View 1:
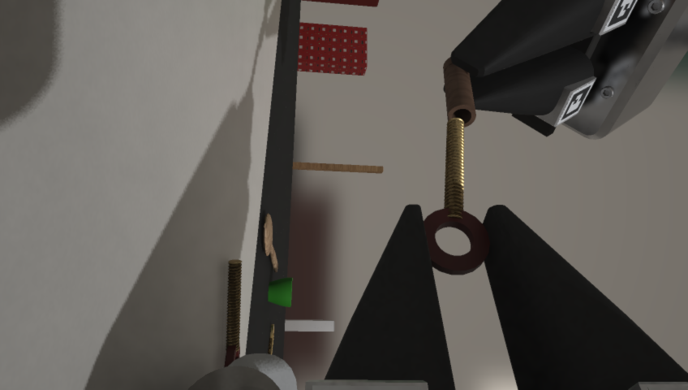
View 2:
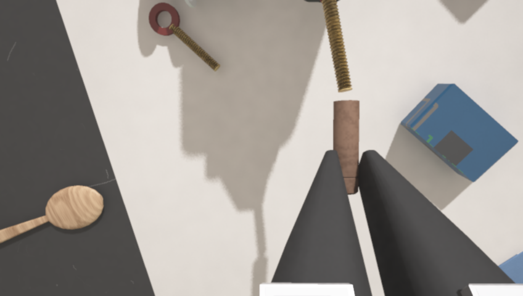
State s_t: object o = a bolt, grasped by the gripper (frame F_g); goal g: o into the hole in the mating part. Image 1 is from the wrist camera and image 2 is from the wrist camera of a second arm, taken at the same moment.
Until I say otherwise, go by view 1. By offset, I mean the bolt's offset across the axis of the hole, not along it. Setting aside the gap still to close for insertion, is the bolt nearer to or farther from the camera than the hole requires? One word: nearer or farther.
nearer

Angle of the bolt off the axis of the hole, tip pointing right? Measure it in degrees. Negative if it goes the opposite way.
5

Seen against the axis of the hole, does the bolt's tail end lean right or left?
Left

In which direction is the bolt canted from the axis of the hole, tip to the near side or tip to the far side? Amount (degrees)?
9° to the near side

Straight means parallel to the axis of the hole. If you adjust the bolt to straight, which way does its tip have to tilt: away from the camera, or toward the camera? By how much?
Away from the camera, 9 degrees
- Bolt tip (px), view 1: [455, 123]
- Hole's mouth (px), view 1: [461, 116]
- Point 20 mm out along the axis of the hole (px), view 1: [467, 161]
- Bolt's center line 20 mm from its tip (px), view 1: [454, 178]
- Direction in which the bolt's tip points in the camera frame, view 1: [0.16, -0.83, 0.54]
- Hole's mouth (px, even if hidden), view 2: [346, 101]
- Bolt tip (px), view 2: [345, 91]
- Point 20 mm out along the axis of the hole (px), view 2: [347, 39]
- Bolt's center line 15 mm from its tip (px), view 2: [337, 46]
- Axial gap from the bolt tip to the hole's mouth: 0.4 cm
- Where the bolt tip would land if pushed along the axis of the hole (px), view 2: [345, 102]
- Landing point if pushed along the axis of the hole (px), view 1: [454, 115]
